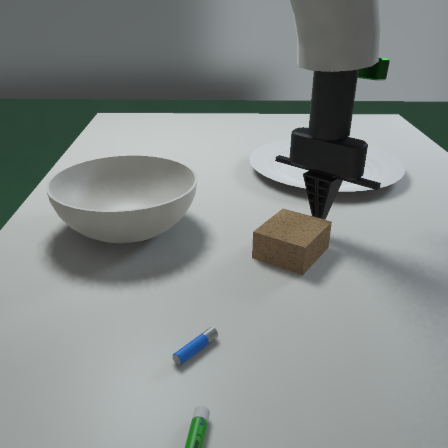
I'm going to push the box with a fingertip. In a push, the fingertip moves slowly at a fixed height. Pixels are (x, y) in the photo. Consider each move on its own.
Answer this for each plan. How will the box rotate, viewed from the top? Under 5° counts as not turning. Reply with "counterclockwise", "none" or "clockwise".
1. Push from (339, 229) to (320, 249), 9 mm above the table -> clockwise
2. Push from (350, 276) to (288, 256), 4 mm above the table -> clockwise
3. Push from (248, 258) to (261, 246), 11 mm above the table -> clockwise
